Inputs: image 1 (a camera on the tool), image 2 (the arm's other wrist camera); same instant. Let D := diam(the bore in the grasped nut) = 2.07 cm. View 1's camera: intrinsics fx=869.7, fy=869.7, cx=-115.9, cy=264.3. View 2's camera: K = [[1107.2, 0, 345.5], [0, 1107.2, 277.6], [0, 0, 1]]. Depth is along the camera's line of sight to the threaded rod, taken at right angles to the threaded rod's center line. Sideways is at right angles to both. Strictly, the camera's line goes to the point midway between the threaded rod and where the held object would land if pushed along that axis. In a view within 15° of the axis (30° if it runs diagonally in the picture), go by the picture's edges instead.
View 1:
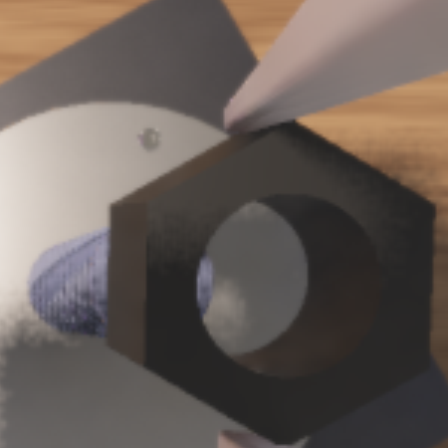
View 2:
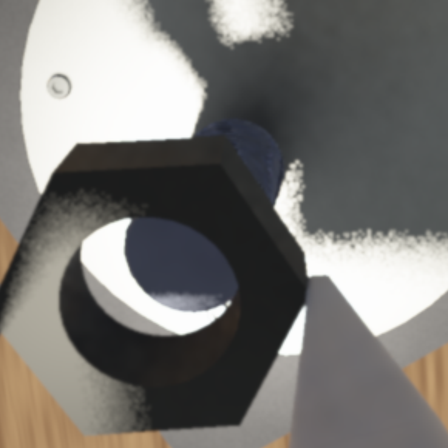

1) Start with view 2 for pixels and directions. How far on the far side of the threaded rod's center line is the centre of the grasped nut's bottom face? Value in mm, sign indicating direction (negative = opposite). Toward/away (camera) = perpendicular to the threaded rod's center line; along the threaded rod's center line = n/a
-3.7
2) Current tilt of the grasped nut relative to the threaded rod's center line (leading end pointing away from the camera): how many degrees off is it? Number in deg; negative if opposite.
3
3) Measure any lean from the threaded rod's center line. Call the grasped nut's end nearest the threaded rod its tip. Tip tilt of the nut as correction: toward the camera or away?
As correction, the tip should be tilted 3° toward the camera.
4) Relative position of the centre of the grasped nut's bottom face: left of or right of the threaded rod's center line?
Left
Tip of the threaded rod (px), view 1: [152, 280]
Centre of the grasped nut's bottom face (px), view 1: [229, 276]
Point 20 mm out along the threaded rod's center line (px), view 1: [200, 276]
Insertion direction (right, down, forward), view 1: [0.00, 0.04, 1.00]
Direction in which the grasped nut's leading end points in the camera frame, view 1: [0.00, -0.05, 1.00]
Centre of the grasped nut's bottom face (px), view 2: [163, 260]
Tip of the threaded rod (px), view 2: [188, 252]
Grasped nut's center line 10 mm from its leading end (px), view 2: [155, 285]
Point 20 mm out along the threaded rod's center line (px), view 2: [164, 298]
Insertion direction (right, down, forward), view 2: [0.02, -0.31, 0.95]
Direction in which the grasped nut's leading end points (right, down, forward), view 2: [-0.07, -0.31, 0.95]
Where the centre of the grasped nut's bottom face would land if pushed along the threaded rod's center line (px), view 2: [185, 223]
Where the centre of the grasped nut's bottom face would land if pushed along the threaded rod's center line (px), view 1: [181, 280]
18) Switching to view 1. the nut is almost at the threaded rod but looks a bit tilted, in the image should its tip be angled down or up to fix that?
its tip should be angled down.
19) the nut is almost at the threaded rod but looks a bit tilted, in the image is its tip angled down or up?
its tip is angled up.
